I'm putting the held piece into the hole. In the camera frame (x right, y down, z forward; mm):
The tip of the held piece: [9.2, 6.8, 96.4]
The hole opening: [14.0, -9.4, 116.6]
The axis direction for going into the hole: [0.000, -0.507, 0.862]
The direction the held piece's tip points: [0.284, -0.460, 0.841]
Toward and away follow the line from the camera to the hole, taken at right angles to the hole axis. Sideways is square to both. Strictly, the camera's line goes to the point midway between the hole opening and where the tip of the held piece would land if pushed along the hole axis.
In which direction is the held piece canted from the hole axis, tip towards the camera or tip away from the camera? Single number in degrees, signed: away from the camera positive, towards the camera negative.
5
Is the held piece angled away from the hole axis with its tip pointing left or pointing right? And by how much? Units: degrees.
Right, 16 degrees
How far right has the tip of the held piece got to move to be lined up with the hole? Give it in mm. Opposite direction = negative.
5.4
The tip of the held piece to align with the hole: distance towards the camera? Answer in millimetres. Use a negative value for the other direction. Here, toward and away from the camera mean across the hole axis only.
2.6
